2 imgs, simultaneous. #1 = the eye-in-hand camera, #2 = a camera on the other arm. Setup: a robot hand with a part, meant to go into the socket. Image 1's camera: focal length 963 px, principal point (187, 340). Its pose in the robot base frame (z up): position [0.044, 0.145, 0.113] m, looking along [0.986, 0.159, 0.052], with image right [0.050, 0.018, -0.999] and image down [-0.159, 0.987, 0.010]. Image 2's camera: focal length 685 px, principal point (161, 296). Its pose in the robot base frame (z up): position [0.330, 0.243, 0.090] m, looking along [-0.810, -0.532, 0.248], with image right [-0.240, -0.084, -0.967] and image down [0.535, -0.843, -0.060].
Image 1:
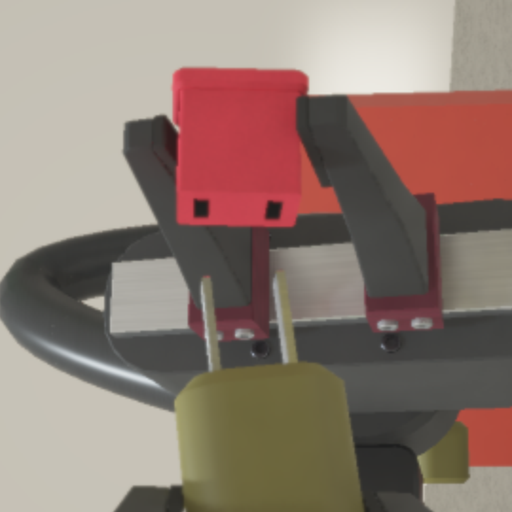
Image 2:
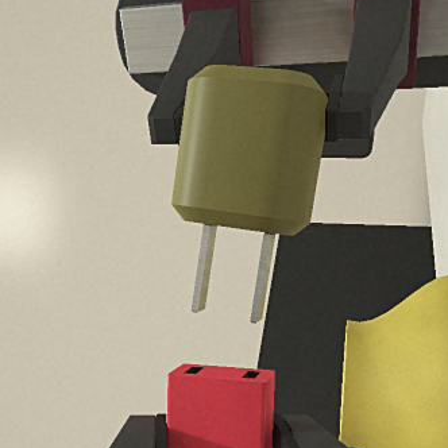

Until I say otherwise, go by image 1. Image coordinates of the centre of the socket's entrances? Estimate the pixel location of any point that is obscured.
(237, 209)
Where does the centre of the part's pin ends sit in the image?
(242, 279)
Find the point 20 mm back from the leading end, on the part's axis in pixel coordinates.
(255, 390)
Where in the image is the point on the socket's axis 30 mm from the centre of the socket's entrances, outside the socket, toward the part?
(235, 373)
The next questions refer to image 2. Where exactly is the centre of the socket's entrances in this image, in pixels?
(222, 372)
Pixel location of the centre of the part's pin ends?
(226, 316)
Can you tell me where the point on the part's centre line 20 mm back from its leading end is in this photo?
(240, 222)
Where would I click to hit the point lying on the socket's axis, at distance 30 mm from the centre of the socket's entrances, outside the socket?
(225, 233)
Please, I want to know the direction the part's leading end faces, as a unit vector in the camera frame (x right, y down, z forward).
[-0.13, 0.98, 0.13]
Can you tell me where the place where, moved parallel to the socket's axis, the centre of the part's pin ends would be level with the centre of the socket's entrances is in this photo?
(225, 374)
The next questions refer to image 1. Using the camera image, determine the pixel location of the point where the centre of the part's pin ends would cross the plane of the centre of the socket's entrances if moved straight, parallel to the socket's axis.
(242, 213)
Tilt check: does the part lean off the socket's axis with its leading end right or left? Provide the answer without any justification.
left
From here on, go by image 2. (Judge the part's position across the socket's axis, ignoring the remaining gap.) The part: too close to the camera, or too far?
Too close
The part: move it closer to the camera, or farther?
Farther
